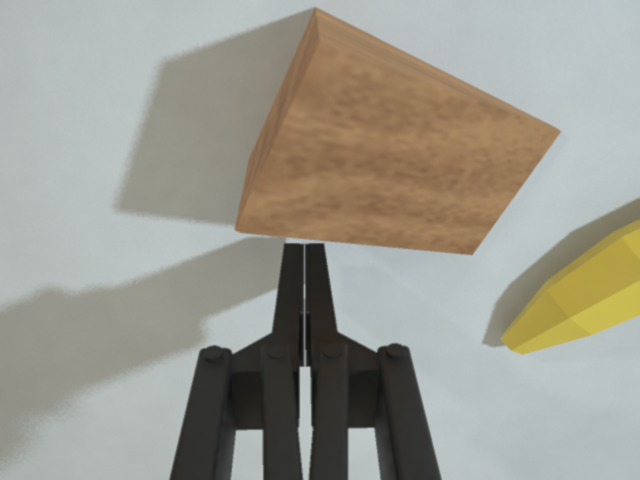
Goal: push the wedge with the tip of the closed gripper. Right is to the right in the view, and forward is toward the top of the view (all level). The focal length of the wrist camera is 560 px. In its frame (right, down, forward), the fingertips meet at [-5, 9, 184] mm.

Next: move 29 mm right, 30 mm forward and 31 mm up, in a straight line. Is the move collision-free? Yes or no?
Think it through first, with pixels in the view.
Path of the gripper's tip: [304, 268] to [417, 235]
Height above the table: 14 mm to 45 mm
After 15 mm, a finger hits the wedge at [354, 243].
Answer: No

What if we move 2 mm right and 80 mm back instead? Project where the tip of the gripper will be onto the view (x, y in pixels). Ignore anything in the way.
[311, 433]

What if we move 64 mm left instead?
[107, 271]
